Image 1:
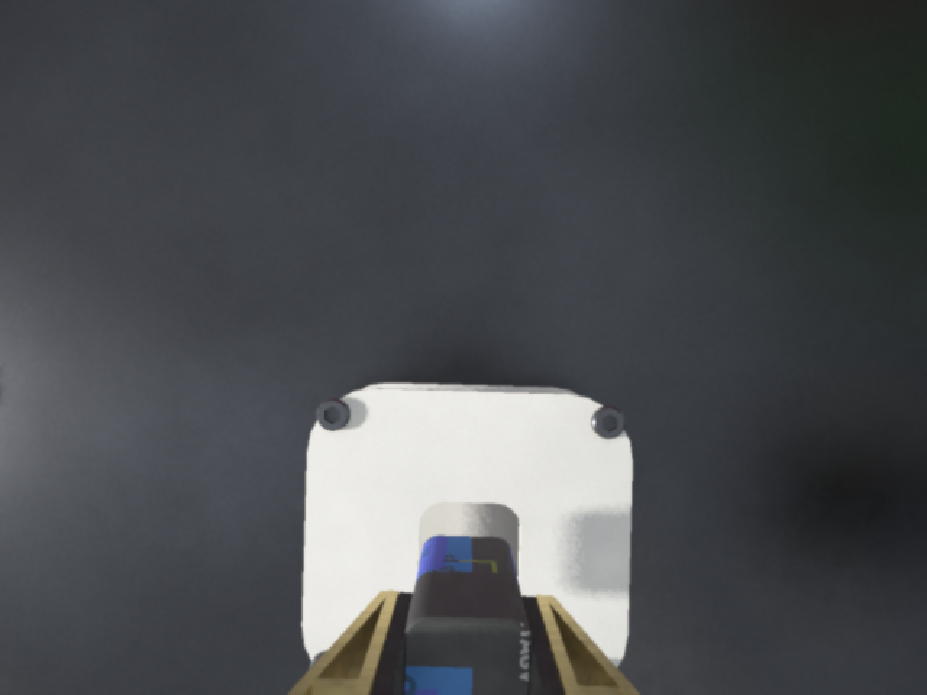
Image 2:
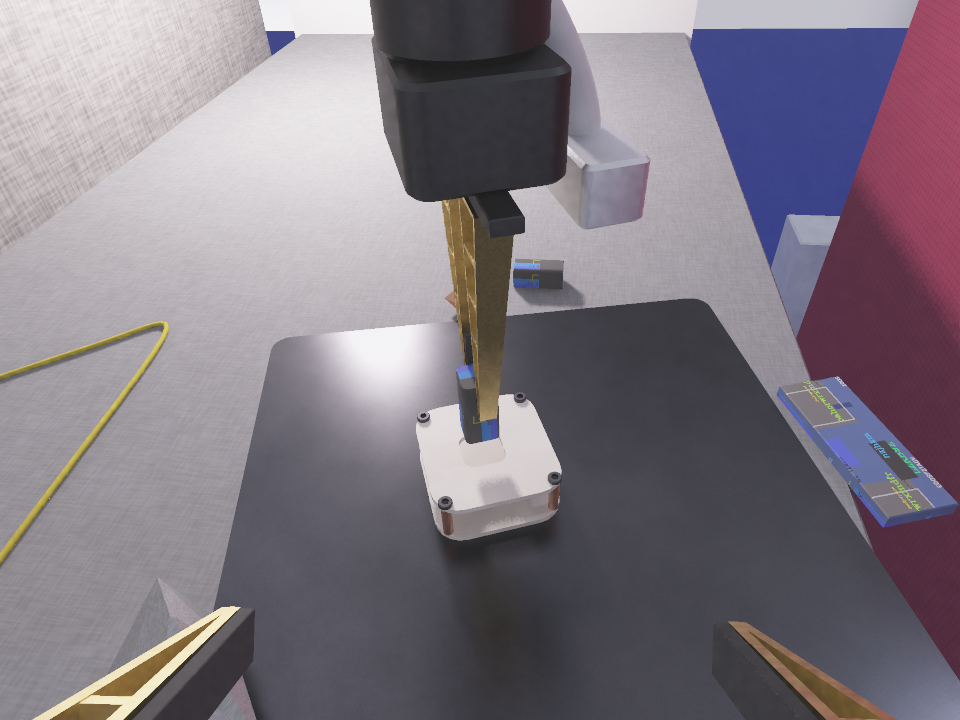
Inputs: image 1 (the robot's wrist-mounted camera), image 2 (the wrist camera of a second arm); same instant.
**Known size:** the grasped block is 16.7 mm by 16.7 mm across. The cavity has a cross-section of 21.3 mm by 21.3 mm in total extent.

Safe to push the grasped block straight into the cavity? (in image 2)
Yes. It's lined up and straight, so slide it straight in.

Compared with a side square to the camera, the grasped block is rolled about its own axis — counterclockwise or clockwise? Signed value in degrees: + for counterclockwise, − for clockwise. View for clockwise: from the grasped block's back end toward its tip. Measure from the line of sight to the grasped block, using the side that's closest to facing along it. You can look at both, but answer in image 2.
+12
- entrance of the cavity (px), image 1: (469, 553)
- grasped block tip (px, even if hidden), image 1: (466, 579)
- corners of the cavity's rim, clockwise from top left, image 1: (419, 501), (521, 504), (518, 605), (417, 602)
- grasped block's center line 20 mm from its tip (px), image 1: (466, 628)
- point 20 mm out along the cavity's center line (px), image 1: (469, 591)
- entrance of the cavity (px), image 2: (482, 448)
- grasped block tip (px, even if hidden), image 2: (479, 429)
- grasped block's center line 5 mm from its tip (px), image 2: (479, 422)
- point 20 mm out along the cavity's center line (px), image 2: (480, 420)
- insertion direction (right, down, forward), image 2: [0.04, 0.76, 0.65]
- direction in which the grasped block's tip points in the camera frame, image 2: [0.04, 0.76, 0.65]
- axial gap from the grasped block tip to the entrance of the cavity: 13.3 mm
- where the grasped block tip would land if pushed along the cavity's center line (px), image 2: (480, 448)
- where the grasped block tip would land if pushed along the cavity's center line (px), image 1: (466, 556)

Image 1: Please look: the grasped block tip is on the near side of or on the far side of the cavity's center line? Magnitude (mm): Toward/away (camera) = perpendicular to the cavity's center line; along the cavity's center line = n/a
0.5 mm to the far side

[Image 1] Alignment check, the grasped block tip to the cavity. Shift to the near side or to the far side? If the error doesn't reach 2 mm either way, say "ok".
ok
